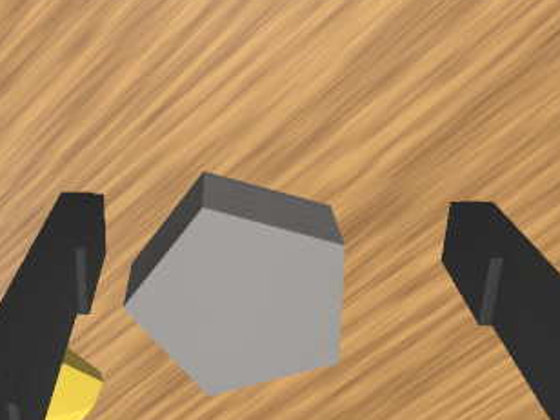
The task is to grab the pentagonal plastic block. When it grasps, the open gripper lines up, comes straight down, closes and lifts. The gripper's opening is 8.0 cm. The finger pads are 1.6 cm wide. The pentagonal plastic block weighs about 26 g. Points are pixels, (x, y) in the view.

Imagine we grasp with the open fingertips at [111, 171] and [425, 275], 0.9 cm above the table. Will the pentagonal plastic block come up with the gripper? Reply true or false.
true
